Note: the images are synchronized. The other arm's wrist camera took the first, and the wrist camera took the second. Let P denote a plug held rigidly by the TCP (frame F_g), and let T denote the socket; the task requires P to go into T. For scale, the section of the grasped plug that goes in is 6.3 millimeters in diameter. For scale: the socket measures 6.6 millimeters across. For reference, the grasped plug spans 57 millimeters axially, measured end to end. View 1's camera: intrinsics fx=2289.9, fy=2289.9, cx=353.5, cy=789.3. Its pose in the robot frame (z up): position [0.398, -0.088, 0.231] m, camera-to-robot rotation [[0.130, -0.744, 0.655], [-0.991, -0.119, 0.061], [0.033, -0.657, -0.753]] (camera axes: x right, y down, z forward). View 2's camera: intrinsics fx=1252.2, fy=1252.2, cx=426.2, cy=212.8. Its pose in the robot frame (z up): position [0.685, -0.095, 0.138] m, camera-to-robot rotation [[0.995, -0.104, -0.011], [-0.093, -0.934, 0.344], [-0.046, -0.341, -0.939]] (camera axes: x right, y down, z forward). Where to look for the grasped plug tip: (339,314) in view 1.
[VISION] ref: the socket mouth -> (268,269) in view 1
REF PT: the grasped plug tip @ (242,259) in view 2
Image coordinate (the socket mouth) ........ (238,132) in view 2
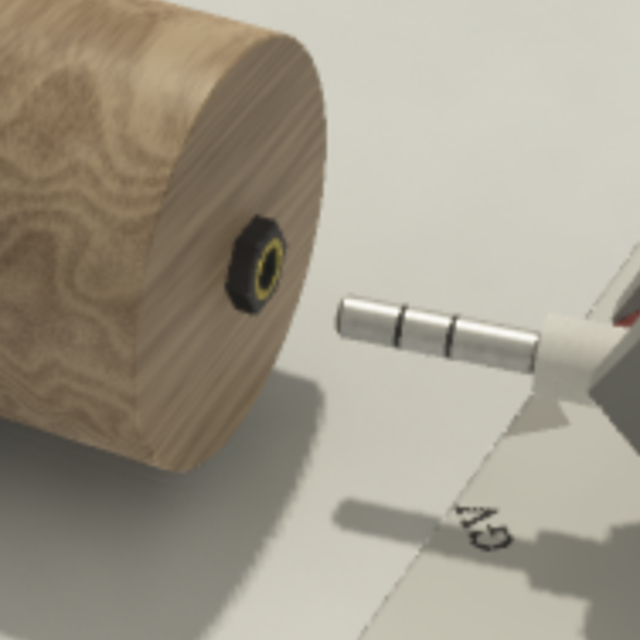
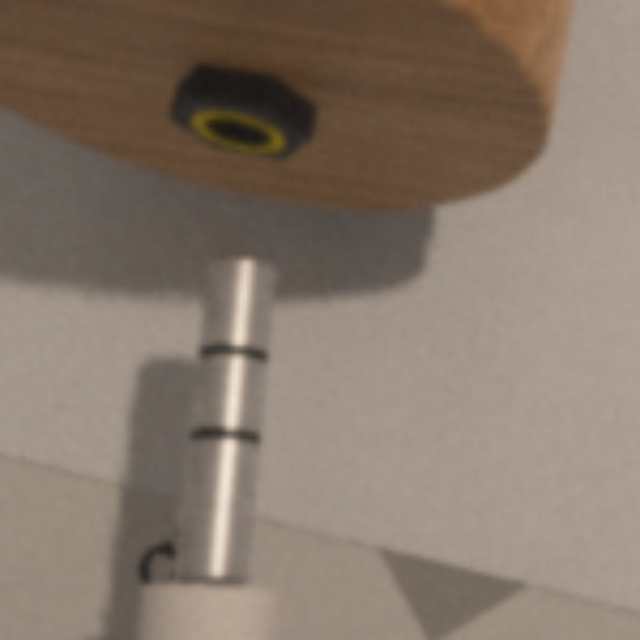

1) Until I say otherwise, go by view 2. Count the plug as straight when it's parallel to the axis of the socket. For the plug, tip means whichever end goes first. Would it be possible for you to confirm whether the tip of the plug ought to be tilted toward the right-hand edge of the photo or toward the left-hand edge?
It ought to be tilted toward the right-hand edge.
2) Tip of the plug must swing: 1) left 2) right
2
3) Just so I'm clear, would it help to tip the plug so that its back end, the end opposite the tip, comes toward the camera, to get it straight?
No
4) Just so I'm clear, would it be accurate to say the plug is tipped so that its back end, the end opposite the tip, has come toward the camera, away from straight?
Yes
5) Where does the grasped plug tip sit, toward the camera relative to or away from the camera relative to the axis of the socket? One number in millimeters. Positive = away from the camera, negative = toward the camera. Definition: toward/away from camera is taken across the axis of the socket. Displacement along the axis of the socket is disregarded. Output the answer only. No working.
5.1
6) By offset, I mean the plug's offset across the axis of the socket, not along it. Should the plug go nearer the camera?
Yes
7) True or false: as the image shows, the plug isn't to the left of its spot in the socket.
True
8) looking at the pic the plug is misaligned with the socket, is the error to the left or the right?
to the right
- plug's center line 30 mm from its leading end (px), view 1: (541,354)
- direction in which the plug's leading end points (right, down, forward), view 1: [-0.96, -0.22, 0.15]
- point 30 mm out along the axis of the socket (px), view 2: (154,449)
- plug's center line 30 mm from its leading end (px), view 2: (210,589)
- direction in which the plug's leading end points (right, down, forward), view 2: [0.04, -0.94, 0.34]
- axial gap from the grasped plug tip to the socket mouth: 10.5 mm
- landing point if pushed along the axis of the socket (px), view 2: (268,159)
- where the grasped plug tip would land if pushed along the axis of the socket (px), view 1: (273,295)
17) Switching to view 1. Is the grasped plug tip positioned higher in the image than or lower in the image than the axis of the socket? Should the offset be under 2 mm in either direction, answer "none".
lower
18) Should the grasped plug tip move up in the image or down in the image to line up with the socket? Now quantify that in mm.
up, 3.3 mm
